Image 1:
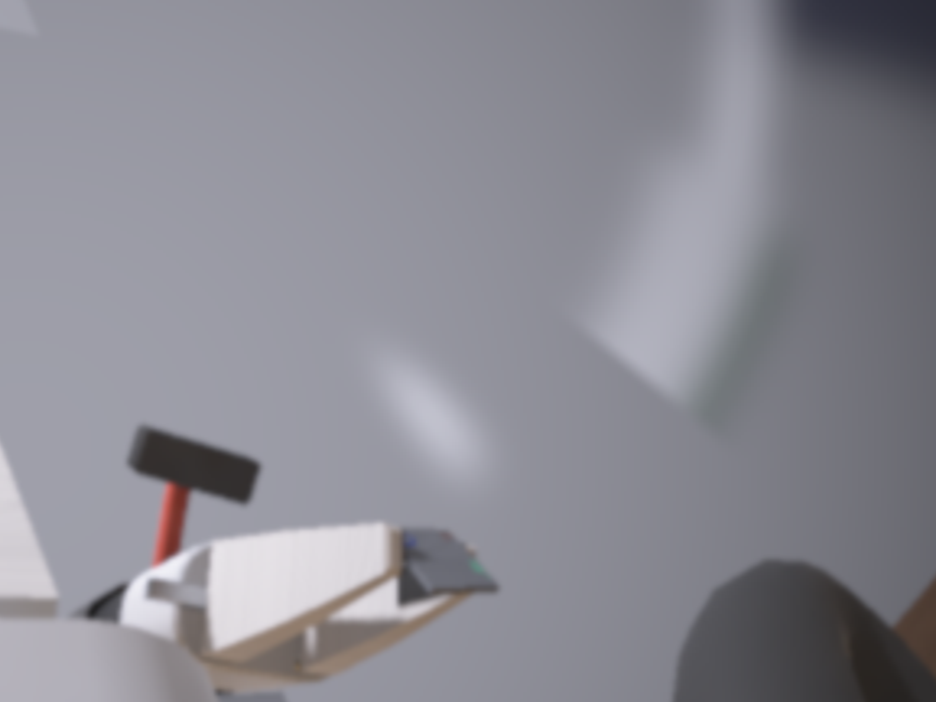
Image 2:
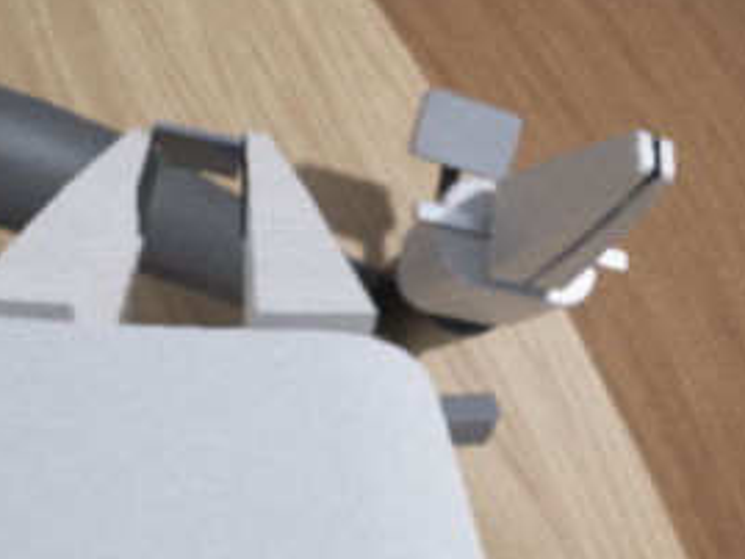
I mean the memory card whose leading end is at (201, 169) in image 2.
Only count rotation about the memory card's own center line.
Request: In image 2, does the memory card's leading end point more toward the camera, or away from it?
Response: away
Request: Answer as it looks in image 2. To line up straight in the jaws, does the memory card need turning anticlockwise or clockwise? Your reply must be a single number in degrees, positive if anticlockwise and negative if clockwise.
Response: 11
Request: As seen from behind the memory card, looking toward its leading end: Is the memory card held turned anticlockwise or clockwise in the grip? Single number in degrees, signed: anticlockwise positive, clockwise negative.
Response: -11
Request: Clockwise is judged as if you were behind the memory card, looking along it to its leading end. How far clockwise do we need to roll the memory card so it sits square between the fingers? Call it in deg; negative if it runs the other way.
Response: -11
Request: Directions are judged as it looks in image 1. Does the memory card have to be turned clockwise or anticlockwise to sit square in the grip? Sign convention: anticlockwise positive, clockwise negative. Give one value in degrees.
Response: -11
